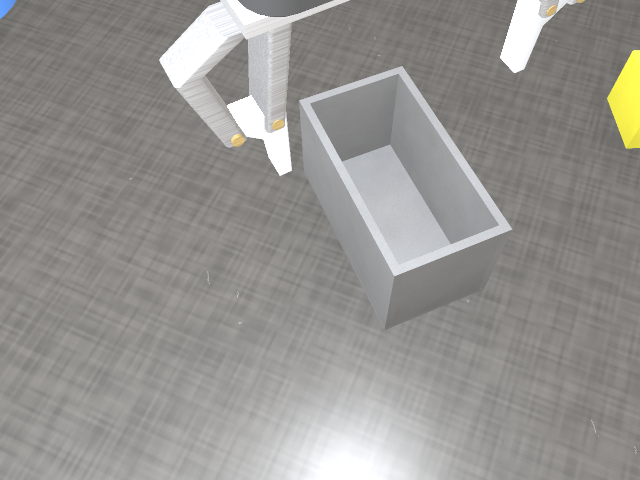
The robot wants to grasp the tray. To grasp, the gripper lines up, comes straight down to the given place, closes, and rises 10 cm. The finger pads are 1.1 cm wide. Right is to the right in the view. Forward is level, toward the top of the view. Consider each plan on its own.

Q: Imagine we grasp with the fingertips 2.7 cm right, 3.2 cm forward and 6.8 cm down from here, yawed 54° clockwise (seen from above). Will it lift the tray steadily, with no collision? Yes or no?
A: No

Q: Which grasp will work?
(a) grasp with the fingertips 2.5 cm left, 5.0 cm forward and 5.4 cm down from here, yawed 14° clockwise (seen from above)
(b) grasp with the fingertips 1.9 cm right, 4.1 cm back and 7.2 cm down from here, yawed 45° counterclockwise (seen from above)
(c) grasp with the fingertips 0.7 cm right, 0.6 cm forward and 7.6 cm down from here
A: (c)

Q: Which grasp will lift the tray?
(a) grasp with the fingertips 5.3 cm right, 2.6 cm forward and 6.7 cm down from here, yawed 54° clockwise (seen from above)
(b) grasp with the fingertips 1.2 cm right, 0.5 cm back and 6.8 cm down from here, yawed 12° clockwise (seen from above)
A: (b)

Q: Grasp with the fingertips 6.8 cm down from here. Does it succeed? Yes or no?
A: Yes

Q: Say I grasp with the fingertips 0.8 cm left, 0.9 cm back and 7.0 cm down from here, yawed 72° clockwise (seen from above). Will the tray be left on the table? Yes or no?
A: Yes

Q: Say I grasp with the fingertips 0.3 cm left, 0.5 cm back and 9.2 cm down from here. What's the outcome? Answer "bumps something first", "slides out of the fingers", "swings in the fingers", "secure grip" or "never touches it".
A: bumps something first
